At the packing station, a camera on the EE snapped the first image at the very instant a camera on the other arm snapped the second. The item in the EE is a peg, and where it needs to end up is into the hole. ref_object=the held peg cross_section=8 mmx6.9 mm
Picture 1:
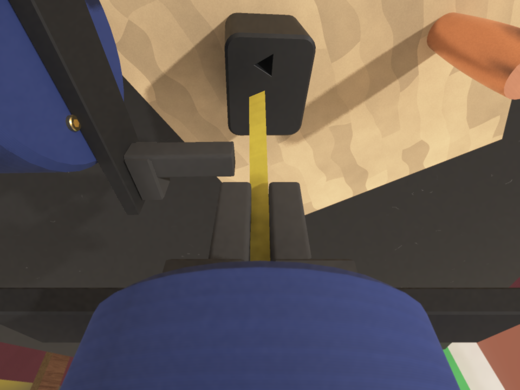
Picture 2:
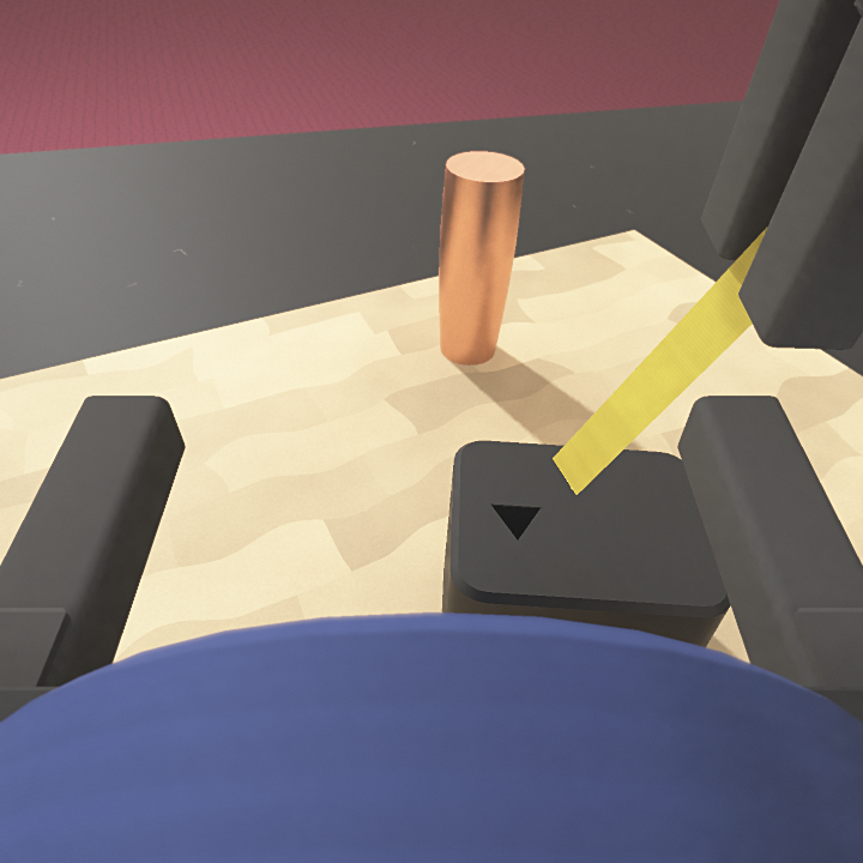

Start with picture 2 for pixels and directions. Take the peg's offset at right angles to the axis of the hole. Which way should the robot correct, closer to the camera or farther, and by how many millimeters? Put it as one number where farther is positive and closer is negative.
+2.7 mm
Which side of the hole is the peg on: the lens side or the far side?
the lens side
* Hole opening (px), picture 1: (266, 65)
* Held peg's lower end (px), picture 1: (259, 96)
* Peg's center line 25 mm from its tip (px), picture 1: (260, 144)
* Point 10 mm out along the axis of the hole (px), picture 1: (268, 73)
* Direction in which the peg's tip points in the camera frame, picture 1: [-0.02, -0.94, 0.35]
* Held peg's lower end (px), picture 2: (571, 476)
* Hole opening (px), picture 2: (516, 517)
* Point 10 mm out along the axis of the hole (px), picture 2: (523, 482)
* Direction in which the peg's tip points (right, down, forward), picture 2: [-0.44, 0.62, 0.65]
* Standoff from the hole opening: 17.2 mm
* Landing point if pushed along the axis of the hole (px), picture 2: (555, 537)
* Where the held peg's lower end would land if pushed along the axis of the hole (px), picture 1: (256, 81)
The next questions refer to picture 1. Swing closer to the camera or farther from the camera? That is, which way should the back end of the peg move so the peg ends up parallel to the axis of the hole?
Closer
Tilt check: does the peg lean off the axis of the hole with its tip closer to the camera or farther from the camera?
Closer
